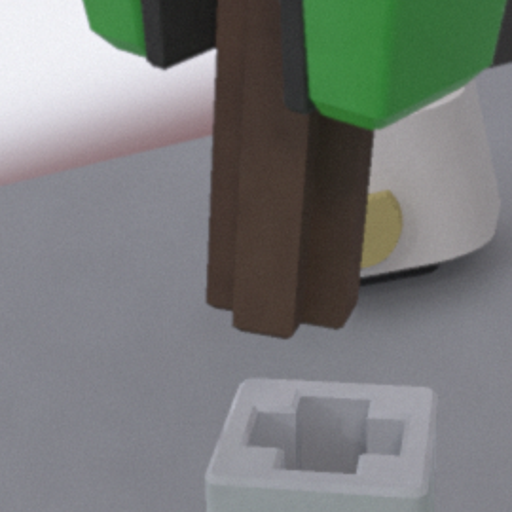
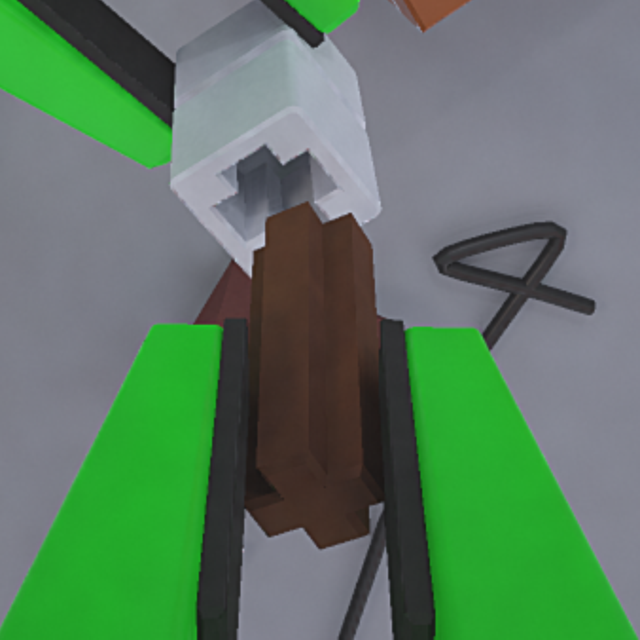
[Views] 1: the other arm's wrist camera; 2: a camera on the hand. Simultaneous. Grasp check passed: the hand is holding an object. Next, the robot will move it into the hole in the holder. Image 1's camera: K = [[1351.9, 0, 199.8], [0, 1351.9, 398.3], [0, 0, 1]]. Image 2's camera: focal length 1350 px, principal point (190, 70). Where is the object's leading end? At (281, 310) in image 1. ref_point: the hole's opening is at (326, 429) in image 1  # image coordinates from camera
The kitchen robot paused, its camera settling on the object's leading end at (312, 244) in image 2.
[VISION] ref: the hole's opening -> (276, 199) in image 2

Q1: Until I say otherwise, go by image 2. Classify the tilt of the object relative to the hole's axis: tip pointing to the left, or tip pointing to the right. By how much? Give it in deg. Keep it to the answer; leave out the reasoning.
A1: 4° right
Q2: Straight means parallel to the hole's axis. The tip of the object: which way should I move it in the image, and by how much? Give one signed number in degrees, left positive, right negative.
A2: 4°
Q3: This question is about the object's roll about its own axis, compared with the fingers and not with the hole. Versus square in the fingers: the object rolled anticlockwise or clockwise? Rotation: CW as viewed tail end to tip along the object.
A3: Anticlockwise
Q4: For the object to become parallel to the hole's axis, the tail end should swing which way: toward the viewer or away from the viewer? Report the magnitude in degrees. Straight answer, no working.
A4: 3° toward
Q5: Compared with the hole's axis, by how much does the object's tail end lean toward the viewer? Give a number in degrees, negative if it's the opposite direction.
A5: -3
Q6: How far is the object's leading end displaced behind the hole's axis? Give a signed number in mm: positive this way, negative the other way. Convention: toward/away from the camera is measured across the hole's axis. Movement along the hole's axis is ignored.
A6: -1.1
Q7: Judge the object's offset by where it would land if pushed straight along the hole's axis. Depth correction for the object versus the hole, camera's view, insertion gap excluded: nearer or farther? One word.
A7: farther
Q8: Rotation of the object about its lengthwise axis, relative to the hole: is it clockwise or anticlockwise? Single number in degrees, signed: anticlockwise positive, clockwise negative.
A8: -7
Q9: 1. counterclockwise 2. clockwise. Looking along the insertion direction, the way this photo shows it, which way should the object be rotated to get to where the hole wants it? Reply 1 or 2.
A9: 1
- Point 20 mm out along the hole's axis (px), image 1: (324, 127)
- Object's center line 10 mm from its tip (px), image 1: (292, 155)
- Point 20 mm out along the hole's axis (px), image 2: (287, 357)
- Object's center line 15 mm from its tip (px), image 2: (313, 381)
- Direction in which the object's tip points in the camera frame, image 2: [0.07, -0.54, 0.84]
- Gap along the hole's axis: 8.1 mm
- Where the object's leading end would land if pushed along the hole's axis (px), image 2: (306, 186)
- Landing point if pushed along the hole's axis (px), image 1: (284, 423)
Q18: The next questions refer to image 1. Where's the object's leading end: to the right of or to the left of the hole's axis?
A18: Left
